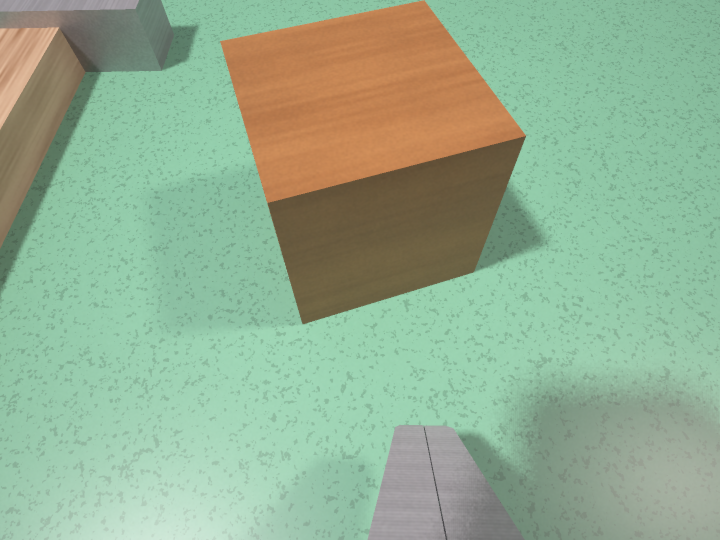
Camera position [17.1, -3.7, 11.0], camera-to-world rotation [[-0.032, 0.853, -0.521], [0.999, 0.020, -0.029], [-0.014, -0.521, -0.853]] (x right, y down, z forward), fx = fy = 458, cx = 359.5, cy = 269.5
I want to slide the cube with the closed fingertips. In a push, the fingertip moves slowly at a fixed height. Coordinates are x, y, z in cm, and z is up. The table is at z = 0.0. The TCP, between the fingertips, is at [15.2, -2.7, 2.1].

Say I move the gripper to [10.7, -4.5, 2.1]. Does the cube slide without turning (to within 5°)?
No.
